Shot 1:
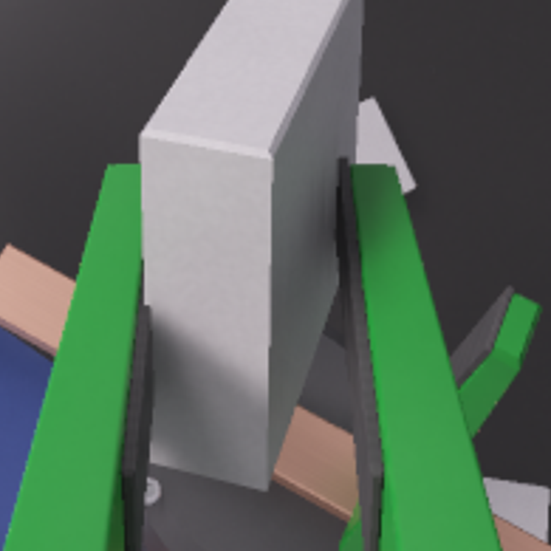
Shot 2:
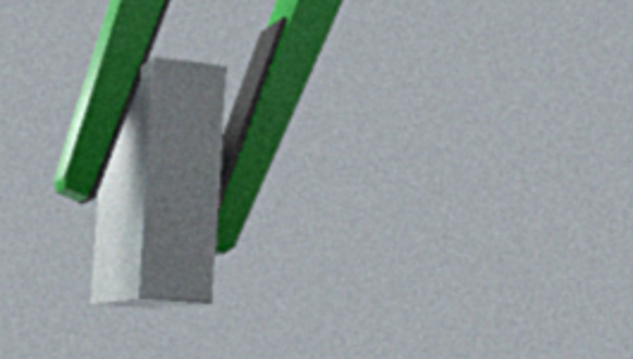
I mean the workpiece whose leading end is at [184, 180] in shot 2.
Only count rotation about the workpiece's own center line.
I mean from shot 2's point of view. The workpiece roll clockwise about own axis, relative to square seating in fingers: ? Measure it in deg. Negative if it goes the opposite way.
-17
